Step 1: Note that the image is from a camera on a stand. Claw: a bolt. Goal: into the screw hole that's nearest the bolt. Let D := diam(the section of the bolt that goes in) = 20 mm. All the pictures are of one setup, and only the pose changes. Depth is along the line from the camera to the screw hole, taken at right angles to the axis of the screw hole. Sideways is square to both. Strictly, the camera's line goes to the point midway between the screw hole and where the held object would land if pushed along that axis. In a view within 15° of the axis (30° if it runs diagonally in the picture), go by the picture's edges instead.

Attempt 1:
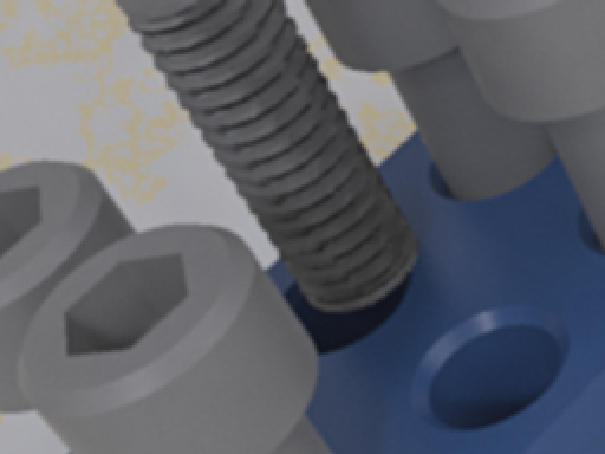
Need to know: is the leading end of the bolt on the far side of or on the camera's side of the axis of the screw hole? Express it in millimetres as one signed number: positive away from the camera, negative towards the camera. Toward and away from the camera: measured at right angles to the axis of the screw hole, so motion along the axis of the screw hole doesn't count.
3
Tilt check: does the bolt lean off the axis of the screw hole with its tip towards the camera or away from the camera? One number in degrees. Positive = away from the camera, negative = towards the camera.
0
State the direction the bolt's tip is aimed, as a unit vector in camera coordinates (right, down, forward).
[0.36, 0.61, 0.71]

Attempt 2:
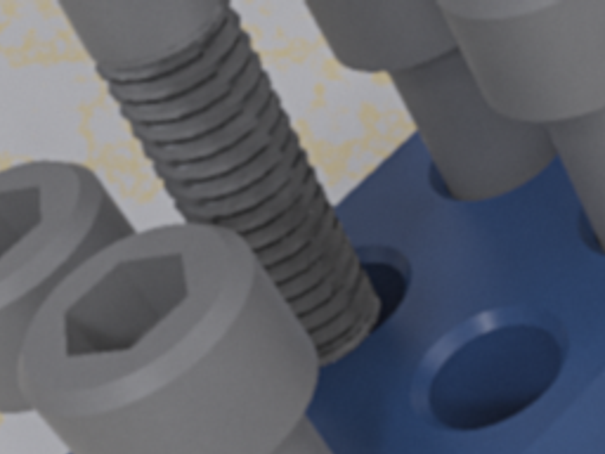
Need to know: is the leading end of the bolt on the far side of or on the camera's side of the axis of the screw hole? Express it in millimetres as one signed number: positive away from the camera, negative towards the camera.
-5
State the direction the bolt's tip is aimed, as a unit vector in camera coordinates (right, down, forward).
[0.29, 0.63, 0.72]

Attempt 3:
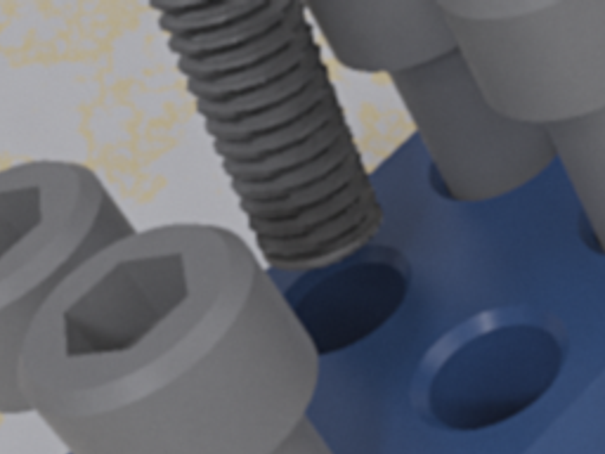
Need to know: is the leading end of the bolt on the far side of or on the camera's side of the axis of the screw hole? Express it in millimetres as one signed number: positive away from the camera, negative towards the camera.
4
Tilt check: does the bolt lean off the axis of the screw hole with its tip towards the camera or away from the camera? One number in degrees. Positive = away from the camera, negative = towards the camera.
-4
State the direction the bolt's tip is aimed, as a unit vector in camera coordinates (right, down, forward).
[0.26, 0.72, 0.64]

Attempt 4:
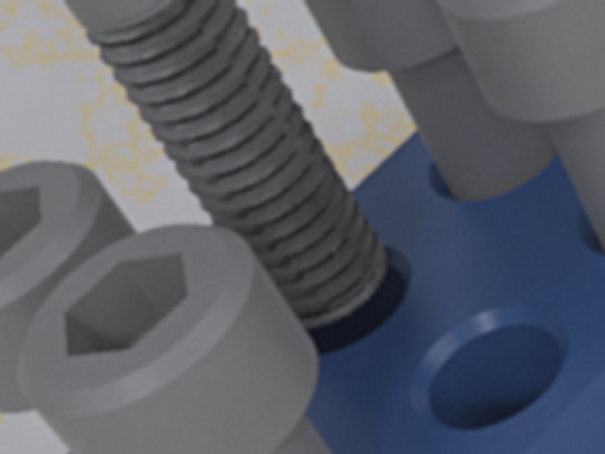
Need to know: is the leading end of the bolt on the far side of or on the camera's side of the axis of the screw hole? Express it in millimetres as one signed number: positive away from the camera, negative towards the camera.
0
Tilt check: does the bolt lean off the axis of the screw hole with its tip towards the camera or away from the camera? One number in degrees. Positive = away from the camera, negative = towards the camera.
0
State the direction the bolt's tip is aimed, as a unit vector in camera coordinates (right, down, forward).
[0.36, 0.61, 0.71]

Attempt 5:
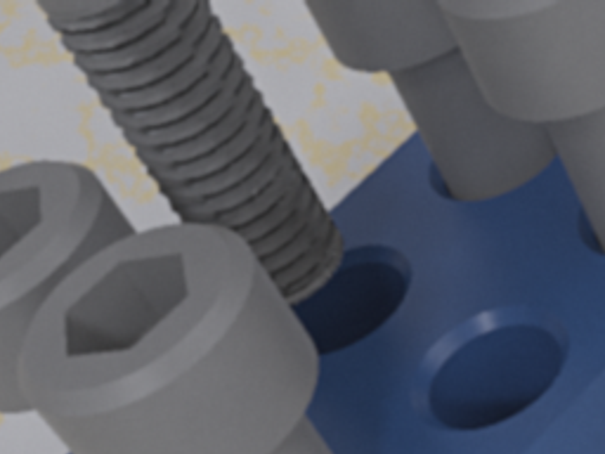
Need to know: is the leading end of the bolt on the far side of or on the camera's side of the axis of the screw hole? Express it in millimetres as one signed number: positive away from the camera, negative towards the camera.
6
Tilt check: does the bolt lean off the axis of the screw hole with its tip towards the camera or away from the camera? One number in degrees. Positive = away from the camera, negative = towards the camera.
3
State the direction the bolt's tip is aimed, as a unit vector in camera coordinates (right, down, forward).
[0.32, 0.59, 0.74]

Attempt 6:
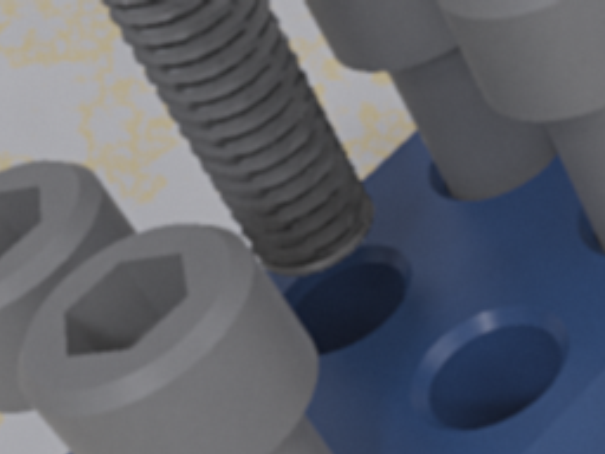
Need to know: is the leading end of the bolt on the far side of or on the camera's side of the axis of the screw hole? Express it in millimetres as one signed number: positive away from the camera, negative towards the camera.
5
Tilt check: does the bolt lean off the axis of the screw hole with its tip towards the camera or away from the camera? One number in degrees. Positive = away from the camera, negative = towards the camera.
3
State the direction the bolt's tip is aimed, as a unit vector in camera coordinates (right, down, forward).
[0.31, 0.59, 0.74]

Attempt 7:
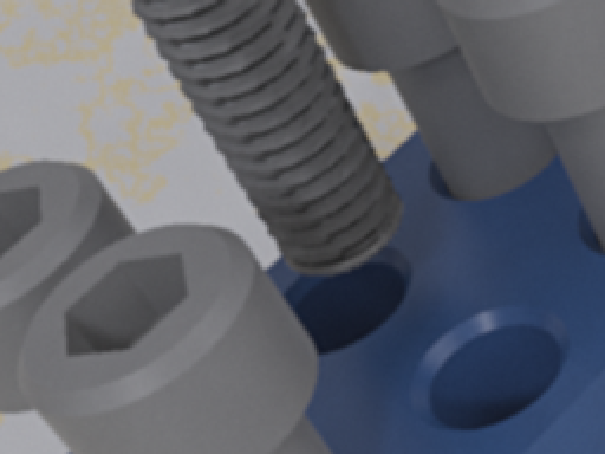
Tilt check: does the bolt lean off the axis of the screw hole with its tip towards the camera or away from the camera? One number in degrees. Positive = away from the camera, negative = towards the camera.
3
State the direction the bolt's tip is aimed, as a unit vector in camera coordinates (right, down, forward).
[0.32, 0.59, 0.74]

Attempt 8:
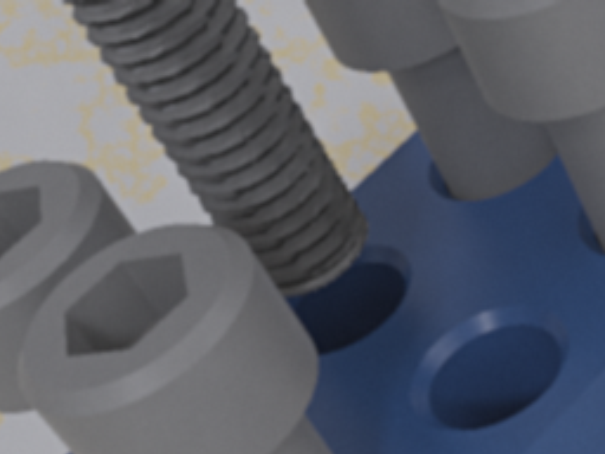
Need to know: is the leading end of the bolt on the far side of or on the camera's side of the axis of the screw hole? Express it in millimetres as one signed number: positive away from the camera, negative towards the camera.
0
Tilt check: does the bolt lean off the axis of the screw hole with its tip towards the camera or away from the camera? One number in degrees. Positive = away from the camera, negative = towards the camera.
0
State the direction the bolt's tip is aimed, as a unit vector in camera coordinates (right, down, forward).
[0.36, 0.61, 0.71]
